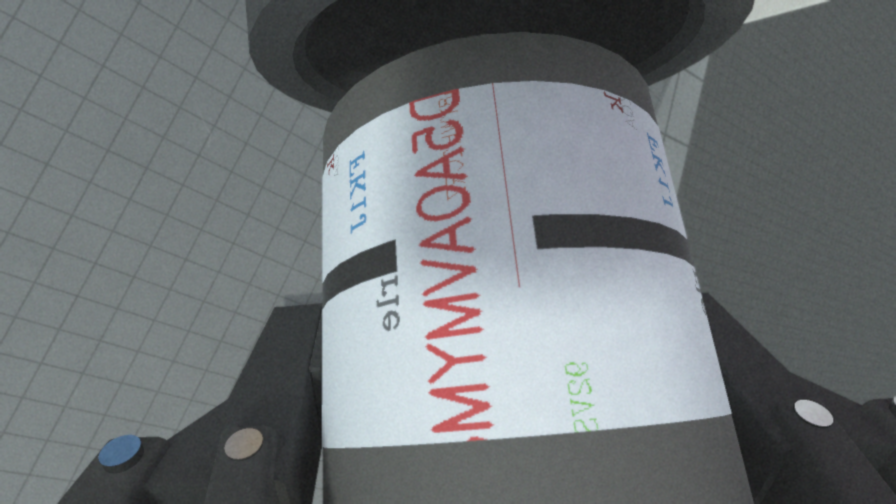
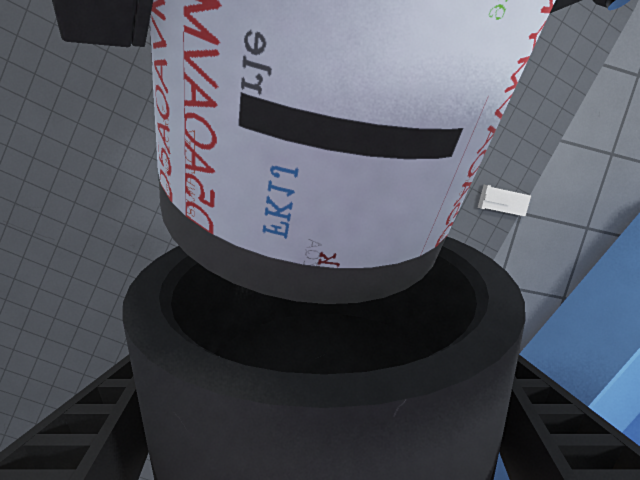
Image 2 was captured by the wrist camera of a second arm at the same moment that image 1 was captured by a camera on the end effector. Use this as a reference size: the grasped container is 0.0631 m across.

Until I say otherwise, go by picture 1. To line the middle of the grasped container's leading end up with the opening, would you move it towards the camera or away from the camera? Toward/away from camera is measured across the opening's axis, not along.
towards

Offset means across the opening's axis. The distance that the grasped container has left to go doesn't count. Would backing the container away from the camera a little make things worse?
Yes

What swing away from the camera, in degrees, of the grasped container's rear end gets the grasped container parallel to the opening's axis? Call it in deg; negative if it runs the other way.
19

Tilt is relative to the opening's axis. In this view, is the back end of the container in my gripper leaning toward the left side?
No

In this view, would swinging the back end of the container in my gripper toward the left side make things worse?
No

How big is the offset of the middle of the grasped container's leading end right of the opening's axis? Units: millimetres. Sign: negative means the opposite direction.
-2.4
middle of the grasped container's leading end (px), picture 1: (483, 141)
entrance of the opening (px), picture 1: (491, 65)
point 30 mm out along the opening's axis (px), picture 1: (502, 229)
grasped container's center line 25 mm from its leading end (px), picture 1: (498, 258)
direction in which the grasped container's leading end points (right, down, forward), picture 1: [-0.08, -0.94, 0.32]
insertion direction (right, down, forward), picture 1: [-0.07, -1.00, -0.01]
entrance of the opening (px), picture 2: (323, 271)
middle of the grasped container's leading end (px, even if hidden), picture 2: (305, 210)
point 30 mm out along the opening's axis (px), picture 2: (323, 135)
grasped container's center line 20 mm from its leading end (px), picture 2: (321, 130)
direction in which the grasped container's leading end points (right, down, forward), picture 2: [-0.19, 0.80, 0.58]
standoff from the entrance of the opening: 11.8 mm
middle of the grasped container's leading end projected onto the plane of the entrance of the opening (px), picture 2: (306, 257)
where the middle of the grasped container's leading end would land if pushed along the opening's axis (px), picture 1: (479, 82)

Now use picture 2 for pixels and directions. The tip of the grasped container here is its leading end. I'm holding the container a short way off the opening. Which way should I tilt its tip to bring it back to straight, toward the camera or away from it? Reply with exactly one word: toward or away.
toward

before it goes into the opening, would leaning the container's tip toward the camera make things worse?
no
